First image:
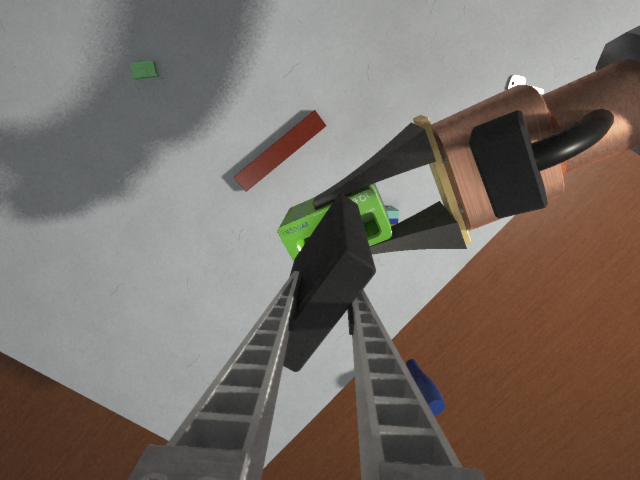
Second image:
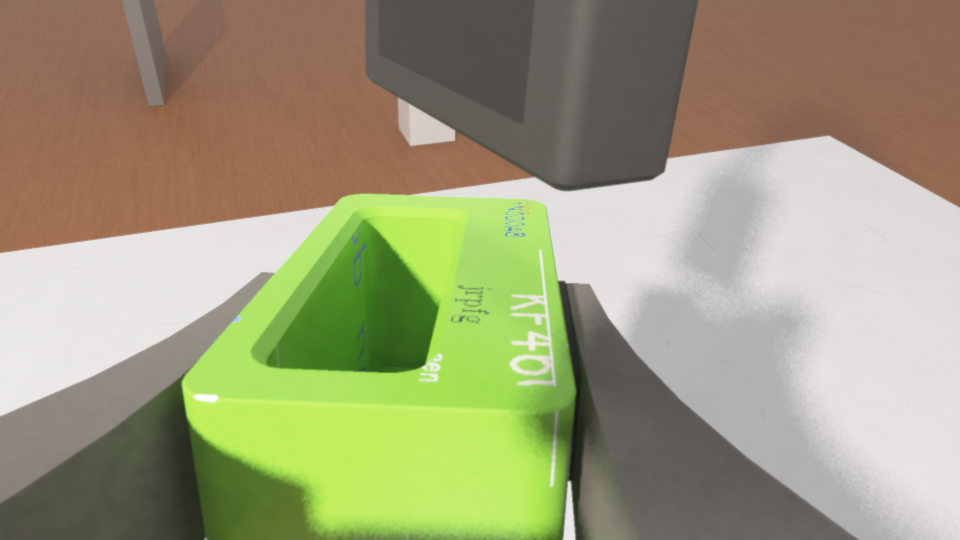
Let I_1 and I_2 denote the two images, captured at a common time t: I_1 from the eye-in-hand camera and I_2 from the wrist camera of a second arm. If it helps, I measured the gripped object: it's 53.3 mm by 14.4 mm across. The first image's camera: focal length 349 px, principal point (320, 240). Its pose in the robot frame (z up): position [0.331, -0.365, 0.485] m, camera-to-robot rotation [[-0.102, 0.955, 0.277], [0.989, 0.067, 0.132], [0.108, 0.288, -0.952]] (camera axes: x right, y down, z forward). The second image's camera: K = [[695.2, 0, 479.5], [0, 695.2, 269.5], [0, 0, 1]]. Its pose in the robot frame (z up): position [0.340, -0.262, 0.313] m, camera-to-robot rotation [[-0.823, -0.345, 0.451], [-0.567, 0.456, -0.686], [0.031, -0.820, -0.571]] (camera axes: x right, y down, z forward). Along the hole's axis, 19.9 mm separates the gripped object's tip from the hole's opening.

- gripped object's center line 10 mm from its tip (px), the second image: (492, 40)
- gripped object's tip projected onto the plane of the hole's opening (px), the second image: (483, 265)
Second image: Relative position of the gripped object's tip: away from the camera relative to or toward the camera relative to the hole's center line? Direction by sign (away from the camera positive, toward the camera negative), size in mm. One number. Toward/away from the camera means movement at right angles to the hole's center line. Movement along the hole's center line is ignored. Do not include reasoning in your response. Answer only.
0.1
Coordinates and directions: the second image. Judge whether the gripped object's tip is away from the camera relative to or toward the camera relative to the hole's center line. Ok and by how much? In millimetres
away, 0.1 mm
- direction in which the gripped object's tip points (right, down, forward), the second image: [-0.07, 0.89, 0.44]
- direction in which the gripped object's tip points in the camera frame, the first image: [0.04, -0.33, 0.94]
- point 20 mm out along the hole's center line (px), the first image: (336, 250)
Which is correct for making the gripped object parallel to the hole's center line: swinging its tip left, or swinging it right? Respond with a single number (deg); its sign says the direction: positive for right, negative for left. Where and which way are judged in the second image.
2
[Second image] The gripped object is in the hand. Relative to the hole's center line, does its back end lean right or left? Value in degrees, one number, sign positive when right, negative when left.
2
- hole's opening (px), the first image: (338, 238)
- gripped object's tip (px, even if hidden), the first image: (325, 233)
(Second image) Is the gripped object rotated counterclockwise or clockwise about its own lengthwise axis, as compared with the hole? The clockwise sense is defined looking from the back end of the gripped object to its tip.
counterclockwise
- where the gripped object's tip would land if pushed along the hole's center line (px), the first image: (327, 222)
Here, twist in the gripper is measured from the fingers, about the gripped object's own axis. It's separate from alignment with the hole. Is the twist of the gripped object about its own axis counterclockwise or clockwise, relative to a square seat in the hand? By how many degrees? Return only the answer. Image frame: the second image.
clockwise, 30°
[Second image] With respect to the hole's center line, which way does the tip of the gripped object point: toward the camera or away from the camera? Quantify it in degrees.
away, 5°
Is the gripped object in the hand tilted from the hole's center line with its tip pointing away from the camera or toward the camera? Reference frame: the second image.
away
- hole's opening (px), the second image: (385, 265)
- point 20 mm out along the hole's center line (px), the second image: (381, 118)
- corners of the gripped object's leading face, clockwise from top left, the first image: (340, 194), (357, 205), (311, 269), (295, 259)
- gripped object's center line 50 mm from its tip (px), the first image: (322, 264)
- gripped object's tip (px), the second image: (486, 120)
